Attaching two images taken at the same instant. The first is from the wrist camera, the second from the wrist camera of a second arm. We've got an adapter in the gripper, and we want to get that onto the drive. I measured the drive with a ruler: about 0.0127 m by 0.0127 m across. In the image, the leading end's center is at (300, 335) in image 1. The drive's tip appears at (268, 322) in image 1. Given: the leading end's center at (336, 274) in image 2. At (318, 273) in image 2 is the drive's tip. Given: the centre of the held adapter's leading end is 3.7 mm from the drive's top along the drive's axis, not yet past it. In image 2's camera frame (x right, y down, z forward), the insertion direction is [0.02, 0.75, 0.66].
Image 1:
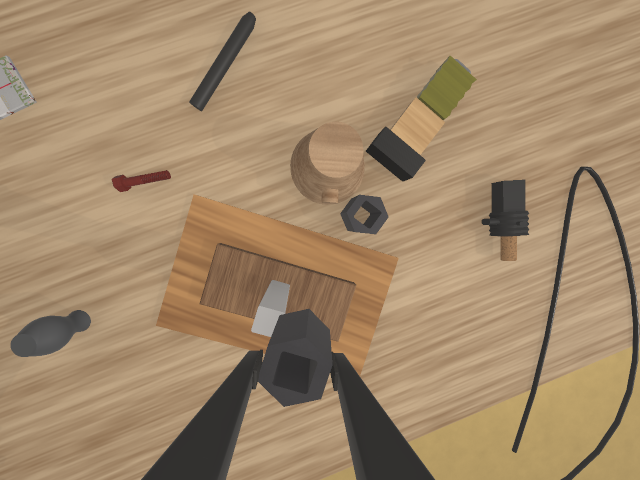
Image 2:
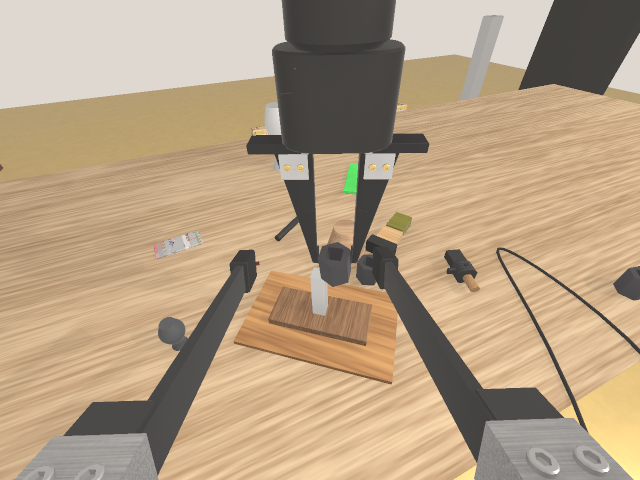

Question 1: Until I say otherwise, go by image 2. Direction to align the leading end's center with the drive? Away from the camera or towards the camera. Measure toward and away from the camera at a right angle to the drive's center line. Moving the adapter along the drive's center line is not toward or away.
Away

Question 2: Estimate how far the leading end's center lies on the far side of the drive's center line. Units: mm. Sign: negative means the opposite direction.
-4

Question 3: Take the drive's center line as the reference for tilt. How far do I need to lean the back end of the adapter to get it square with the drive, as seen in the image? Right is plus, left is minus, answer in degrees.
4°
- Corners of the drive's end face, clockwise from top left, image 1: (258, 305), (285, 312), (277, 338), (250, 331)
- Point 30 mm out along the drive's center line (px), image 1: (257, 356)
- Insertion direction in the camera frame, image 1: [-0.08, -0.07, 0.99]
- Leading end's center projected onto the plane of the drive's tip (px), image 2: (336, 277)

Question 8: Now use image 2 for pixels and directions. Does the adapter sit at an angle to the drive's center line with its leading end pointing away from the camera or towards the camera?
Away
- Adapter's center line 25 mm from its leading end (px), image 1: (295, 370)

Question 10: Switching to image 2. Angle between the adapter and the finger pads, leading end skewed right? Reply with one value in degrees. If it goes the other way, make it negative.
4

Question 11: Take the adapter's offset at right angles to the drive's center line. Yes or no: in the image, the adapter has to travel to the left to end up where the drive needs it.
Yes

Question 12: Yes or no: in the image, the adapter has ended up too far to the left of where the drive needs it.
No
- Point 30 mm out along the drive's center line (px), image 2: (317, 248)
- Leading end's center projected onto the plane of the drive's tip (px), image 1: (300, 332)
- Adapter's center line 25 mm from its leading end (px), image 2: (334, 254)
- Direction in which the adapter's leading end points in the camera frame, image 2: [0.10, 0.71, 0.70]

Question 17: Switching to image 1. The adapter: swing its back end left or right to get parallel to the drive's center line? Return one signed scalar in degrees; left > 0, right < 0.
-4

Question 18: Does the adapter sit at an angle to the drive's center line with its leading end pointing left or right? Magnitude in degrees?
Right, 4°
